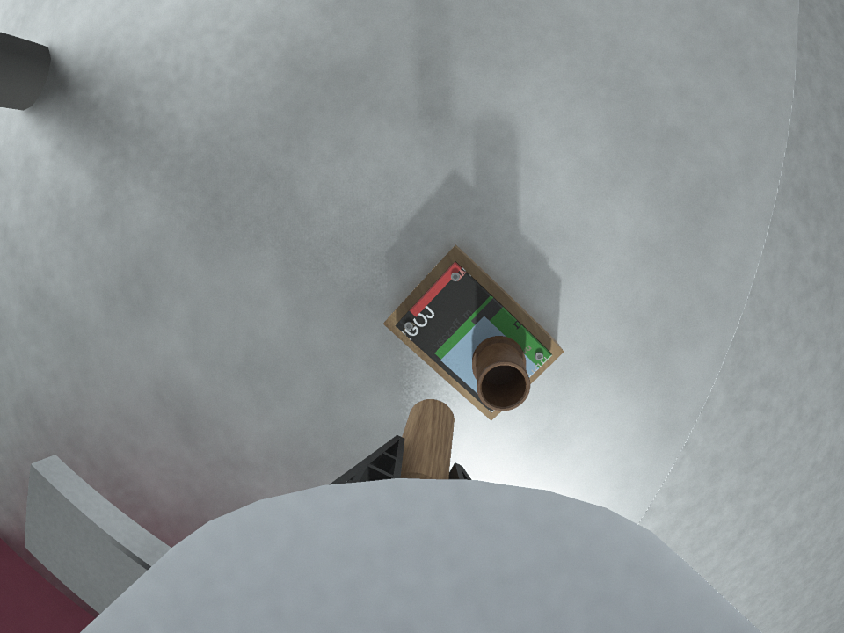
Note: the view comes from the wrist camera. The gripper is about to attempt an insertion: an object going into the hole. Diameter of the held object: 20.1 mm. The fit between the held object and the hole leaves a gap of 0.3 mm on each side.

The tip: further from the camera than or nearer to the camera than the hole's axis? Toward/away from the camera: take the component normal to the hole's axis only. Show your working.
Tip at [431, 417], hole at [503, 386]
Gap along the axis ≈ 11.8 mm
Pushed straight in, it lands at [434, 407]
Its miss has a component of 20.1 px further from the camera
Scale that way ≈ 1.99 px/mm
Offset = 20.1 / 1.99 = 10.1 mm
Answer: Further

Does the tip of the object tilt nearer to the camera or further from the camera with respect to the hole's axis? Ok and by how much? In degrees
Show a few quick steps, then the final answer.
If it were straight, the object would be seen about 26° from end-on
It's seen about 27° from end-on
Its tail end leans 27 - 26 = 1° further from the camera, so its tip points nearer to the camera
Answer: Nearer, 1°
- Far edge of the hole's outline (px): [503, 407]
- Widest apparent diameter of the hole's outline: 45 px
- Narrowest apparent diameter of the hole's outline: 41 px
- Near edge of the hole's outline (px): [504, 365]
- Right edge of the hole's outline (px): [526, 386]
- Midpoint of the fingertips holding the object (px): [422, 465]
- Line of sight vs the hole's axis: 22°
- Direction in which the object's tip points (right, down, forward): [0.11, -0.22, 0.97]
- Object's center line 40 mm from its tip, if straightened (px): [422, 464]
